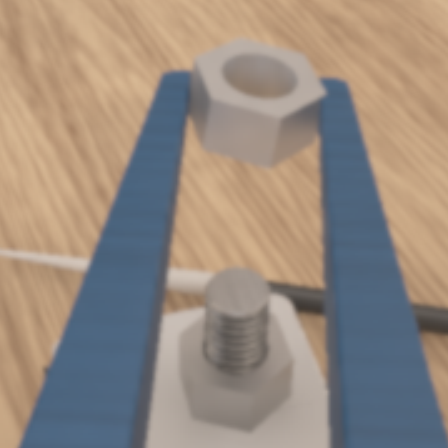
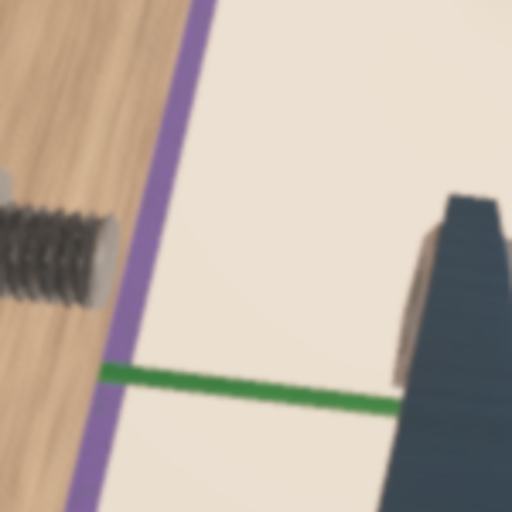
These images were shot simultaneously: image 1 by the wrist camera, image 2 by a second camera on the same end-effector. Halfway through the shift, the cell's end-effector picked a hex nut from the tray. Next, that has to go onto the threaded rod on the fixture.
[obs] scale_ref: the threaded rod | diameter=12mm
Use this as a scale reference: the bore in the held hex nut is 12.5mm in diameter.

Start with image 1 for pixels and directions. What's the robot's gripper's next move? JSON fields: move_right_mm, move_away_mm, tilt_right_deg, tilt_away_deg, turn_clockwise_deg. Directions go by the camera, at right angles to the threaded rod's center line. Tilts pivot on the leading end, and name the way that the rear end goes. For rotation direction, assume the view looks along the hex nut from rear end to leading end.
{"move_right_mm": -0.8, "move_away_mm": -0.2, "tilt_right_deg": -7, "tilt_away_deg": 0, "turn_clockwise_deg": 0}
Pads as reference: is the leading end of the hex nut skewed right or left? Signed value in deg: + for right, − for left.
-7
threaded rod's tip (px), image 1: (237, 289)
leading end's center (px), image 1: (249, 126)
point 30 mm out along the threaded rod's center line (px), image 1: (243, 157)
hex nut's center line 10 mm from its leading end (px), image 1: (259, 76)
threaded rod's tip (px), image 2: (108, 262)
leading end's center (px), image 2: (412, 305)
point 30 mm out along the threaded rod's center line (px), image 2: (360, 294)
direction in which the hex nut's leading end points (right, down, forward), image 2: [-0.97, -0.24, -0.09]
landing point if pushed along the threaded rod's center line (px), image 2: (108, 267)
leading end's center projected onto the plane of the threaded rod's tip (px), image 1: (242, 288)
